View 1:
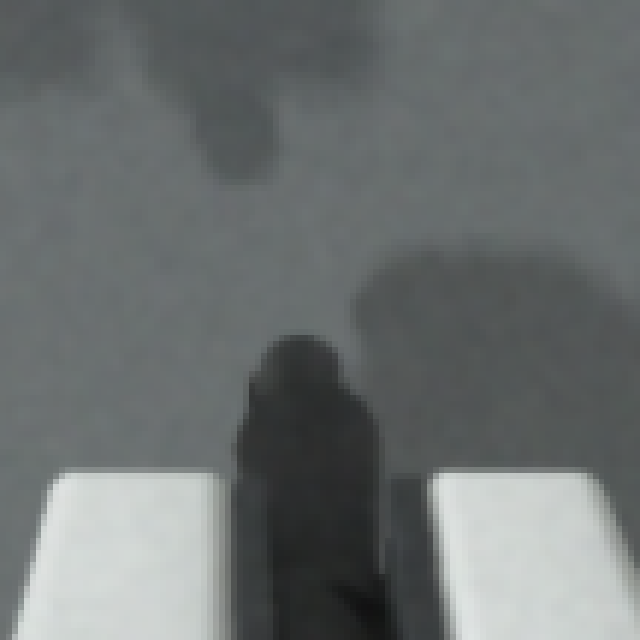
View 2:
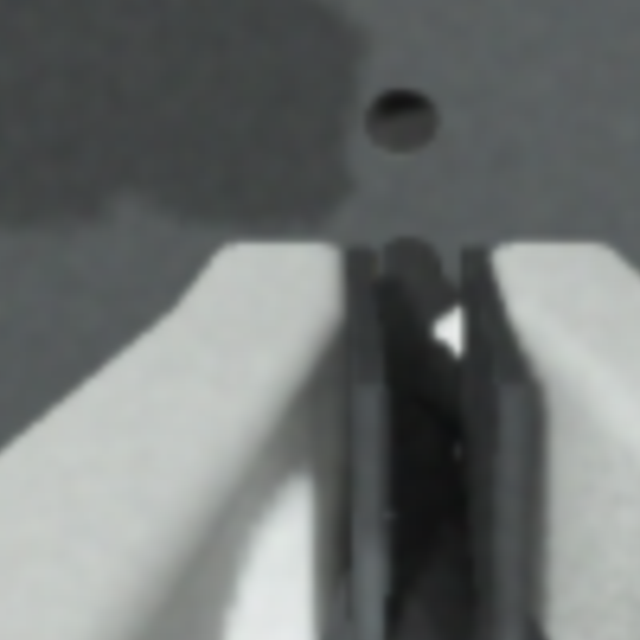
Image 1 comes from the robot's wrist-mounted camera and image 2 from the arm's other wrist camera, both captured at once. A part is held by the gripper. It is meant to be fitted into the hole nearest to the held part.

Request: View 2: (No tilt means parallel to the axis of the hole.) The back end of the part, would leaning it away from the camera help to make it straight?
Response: Yes

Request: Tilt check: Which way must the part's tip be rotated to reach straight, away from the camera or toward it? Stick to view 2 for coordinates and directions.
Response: The tip must be rotated 8° toward the camera.

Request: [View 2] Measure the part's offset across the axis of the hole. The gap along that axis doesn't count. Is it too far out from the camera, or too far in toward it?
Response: Too far out from the camera, 5.0 mm.

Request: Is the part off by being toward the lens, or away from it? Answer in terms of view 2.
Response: Away from the lens, 5.0 mm.

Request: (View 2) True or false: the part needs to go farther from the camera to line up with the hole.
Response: False
